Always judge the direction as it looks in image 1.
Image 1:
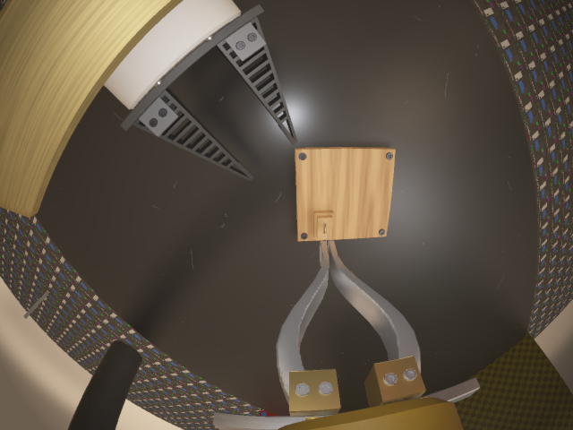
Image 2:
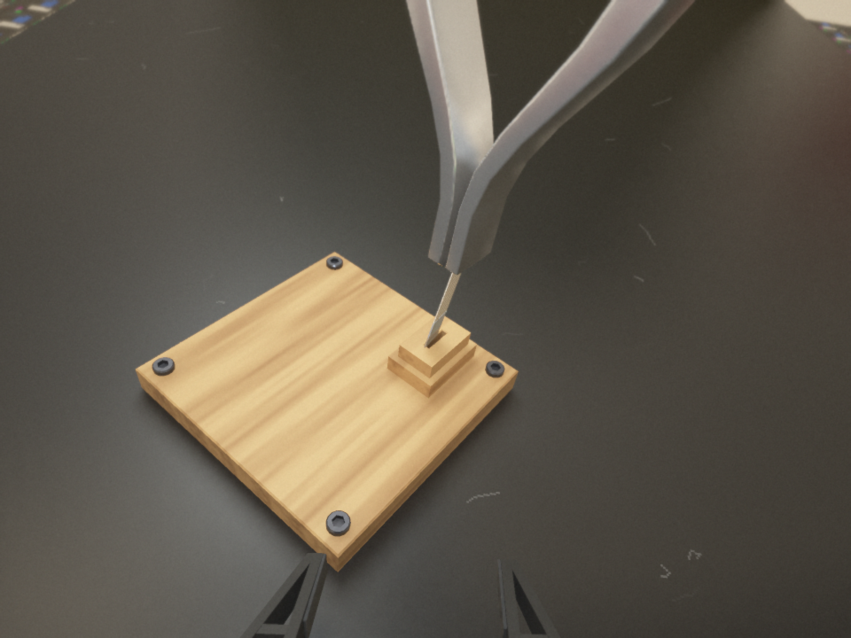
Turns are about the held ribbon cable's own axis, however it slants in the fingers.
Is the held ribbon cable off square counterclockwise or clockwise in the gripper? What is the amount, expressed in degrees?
counterclockwise, 8°
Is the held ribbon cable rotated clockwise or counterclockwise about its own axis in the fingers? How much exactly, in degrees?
counterclockwise, 8°
